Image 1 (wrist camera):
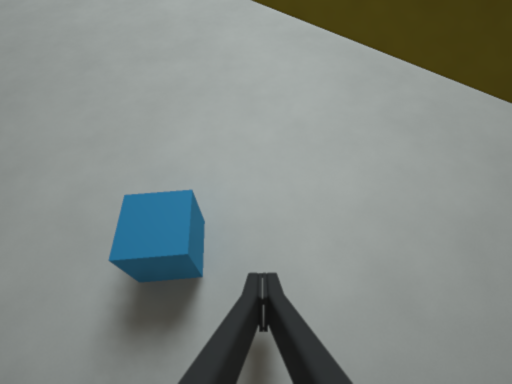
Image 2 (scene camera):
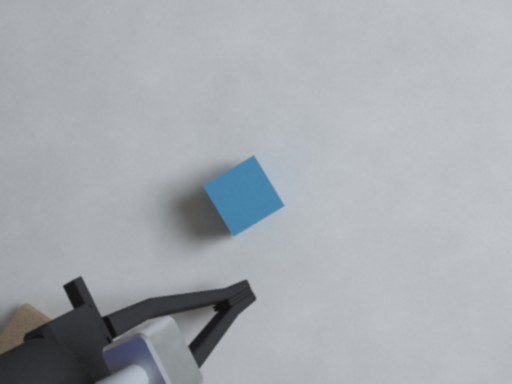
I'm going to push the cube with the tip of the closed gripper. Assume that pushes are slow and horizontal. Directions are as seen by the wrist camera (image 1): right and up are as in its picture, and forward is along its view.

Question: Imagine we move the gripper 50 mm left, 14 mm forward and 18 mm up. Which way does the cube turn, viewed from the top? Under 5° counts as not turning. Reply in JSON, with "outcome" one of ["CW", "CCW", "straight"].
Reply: {"outcome": "CW"}

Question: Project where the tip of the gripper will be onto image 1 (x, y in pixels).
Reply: (174, 248)

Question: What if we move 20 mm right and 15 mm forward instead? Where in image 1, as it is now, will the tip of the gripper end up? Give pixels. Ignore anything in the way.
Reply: (296, 278)
